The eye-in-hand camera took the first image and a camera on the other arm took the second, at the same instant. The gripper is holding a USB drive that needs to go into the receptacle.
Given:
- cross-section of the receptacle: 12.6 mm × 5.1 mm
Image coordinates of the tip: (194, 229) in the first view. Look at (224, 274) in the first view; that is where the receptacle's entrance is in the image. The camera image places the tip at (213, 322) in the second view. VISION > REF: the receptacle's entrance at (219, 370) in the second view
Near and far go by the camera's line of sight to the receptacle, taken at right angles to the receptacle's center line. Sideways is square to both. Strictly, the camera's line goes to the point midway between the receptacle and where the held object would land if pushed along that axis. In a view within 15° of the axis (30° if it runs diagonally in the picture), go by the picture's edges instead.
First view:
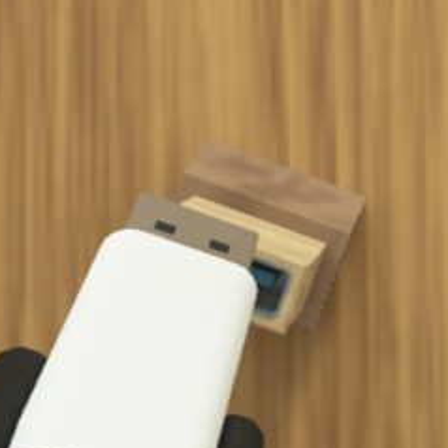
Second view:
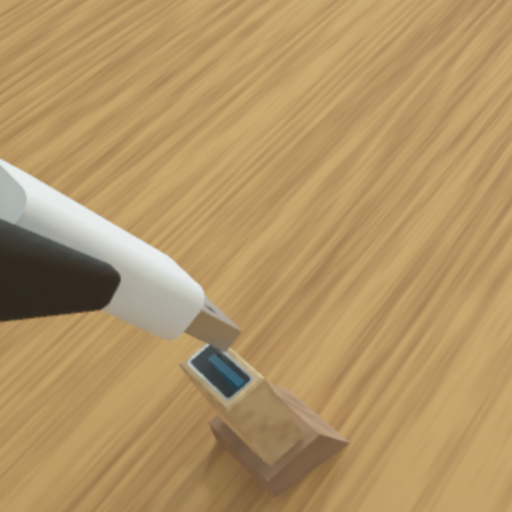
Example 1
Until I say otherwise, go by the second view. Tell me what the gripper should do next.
Swing the USB drive's tail end 18° right and 10° away from the camera, pivoting on its tip. Twist it 2° counterclockwise, as seen from its tail end. Shift the USB drive 3.8 mm left and 4.2 mm toward the camera. Then guide it straight in.
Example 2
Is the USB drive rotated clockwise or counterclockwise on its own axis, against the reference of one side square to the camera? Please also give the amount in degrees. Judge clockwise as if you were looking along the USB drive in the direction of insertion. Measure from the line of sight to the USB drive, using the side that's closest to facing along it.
Clockwise, 13°
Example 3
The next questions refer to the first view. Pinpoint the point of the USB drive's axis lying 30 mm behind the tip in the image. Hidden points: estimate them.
(135, 392)
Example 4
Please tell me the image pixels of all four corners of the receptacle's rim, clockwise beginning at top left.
(173, 230), (290, 273), (273, 317), (156, 276)
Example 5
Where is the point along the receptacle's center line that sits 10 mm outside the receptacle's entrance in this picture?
(207, 288)
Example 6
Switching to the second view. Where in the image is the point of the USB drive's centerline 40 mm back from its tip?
(27, 224)
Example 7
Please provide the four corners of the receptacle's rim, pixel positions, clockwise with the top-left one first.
(188, 362), (211, 342), (252, 379), (228, 399)
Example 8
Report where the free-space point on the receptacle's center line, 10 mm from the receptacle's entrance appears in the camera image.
(192, 334)
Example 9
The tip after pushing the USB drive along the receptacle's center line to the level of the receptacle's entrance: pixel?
(228, 343)
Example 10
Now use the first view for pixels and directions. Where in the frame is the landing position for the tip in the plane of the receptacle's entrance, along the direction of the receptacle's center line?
(204, 223)
